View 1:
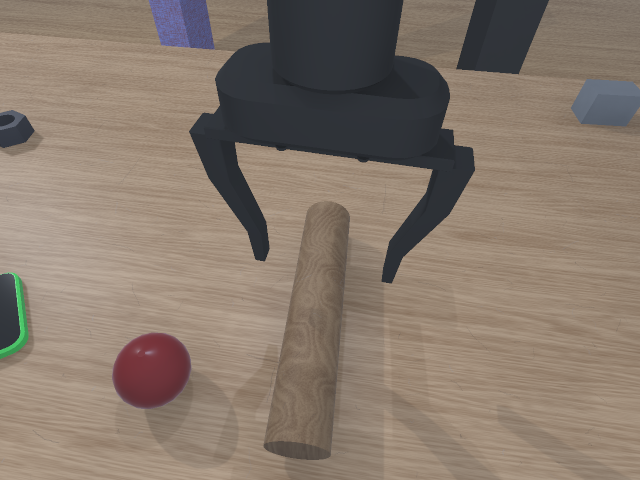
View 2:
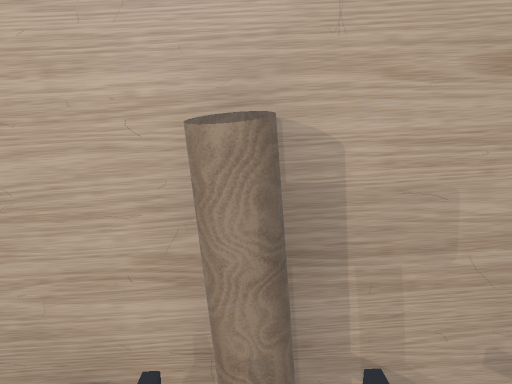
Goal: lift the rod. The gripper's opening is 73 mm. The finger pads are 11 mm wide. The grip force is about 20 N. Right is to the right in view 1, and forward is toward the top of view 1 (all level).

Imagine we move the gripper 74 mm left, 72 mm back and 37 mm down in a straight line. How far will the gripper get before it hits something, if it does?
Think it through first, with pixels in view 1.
Path of the gripper's tip: (323, 264) to (194, 402)
Height above the table: 70 mm to 33 mm
After 79 mm, a finger hits the ball at (159, 355).
Answer: About 79 mm
